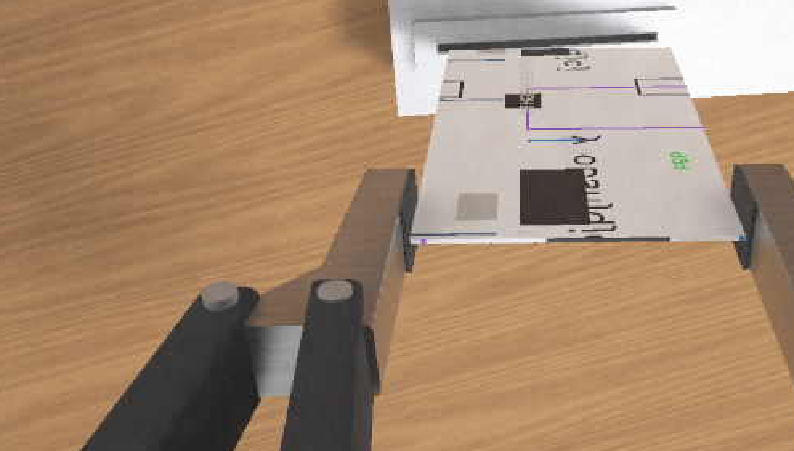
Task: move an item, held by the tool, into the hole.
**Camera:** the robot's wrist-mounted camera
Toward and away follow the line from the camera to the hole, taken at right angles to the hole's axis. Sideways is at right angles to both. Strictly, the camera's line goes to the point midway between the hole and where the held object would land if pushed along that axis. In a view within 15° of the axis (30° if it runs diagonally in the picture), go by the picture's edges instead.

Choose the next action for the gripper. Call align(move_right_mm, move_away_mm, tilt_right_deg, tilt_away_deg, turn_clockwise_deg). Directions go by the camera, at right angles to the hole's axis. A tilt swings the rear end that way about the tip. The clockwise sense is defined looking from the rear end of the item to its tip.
align(-1.4, -1.3, 9, 0, 0)
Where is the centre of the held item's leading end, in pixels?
(559, 49)
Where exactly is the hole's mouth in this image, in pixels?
(548, 43)
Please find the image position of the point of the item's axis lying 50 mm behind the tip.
(568, 141)
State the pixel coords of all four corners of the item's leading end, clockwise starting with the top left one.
(454, 49), (665, 46), (664, 50), (454, 53)
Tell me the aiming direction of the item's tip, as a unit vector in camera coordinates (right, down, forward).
[0.01, -0.52, 0.85]
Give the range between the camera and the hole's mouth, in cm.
22.3 cm
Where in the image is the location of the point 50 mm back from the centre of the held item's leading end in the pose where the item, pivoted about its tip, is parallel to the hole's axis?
(602, 120)
